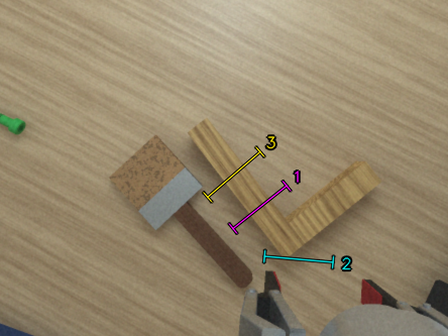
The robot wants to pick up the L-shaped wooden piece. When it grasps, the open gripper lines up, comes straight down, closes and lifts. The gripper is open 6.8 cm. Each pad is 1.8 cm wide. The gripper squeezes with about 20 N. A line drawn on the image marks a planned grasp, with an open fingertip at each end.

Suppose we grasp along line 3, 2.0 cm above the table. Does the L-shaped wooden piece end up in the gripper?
Yes
